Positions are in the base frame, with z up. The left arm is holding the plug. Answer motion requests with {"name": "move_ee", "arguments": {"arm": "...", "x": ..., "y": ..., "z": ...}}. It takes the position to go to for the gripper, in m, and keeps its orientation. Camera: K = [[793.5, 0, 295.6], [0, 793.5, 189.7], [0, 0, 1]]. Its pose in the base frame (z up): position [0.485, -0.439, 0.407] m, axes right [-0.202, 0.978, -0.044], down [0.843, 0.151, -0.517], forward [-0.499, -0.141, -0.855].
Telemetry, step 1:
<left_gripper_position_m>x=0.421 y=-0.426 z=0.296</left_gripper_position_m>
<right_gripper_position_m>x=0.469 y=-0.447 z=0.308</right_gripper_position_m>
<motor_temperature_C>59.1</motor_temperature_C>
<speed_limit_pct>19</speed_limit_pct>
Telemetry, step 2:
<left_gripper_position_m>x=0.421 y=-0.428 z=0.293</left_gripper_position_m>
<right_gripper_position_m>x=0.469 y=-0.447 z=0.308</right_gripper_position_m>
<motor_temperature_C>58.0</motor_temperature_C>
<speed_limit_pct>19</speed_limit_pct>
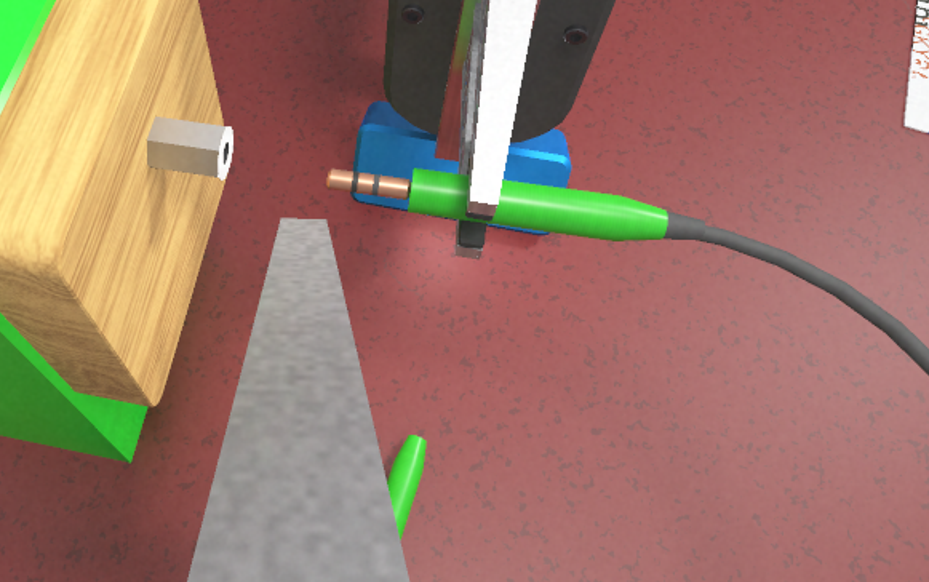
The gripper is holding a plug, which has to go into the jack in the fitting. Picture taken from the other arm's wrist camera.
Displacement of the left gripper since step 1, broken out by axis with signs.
x=0.000 y=-0.002 z=-0.003

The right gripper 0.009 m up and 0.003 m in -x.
{"name": "move_ee", "arguments": {"arm": "right", "x": 0.466, "y": -0.447, "z": 0.317}}

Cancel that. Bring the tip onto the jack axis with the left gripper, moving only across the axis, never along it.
{"name": "move_ee", "arguments": {"arm": "left", "x": 0.420, "y": -0.428, "z": 0.295}}
